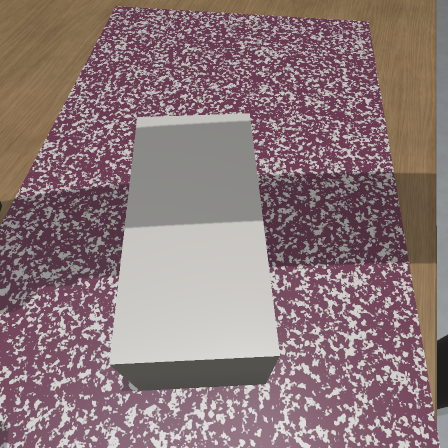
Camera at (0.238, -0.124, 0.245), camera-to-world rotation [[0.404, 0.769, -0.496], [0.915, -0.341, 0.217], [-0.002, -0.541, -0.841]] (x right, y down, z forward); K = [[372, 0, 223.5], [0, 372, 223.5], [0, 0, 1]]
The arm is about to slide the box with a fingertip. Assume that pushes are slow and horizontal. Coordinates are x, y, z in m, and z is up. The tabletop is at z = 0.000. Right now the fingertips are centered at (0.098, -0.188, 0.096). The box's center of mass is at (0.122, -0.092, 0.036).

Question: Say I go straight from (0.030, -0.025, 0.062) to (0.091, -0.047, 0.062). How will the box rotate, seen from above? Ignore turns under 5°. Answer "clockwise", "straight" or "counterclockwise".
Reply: clockwise
